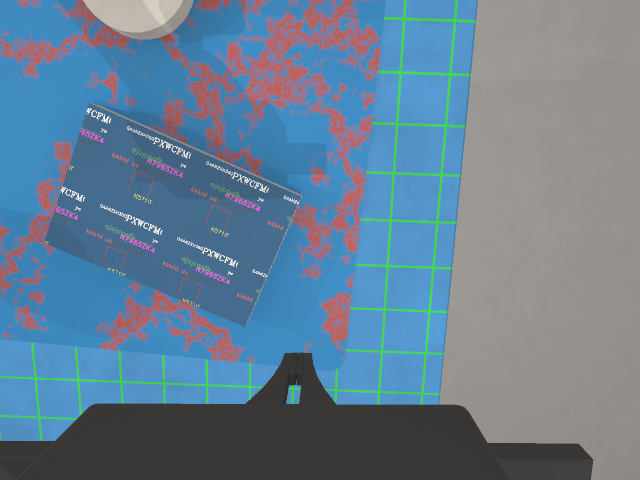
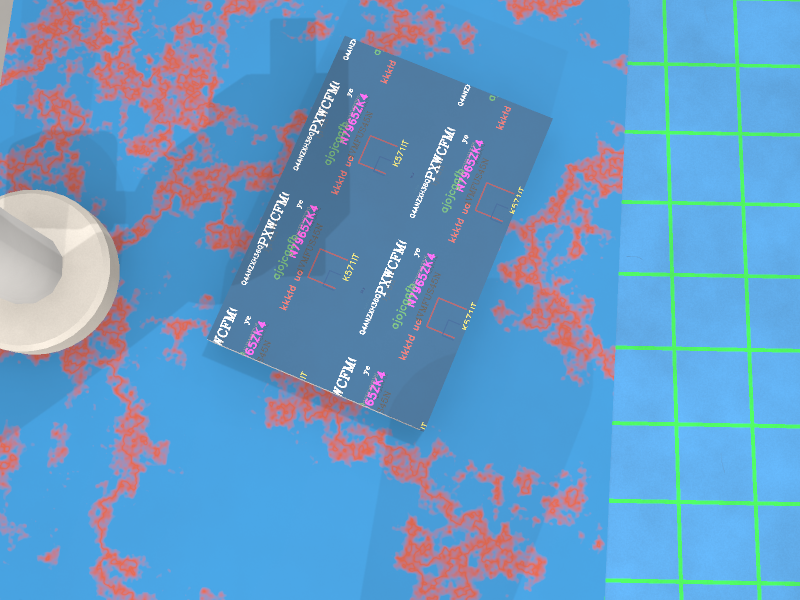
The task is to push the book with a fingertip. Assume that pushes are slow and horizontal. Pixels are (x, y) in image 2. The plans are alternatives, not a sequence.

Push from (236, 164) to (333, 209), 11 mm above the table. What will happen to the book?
It slides along with almost no turn.

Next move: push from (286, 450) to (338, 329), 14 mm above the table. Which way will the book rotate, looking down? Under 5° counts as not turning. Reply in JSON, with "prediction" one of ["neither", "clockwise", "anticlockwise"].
{"prediction": "neither"}

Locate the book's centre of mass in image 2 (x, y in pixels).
(383, 230)

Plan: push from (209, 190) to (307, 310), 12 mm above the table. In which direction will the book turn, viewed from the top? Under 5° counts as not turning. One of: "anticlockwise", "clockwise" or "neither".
anticlockwise

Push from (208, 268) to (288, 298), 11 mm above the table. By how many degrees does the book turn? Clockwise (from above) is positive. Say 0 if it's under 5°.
-13

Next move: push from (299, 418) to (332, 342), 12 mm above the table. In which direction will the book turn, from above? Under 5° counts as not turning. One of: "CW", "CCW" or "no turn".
no turn

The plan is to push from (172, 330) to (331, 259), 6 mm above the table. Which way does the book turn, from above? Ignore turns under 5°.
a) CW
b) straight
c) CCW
c

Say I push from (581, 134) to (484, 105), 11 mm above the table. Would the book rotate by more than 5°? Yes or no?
Yes
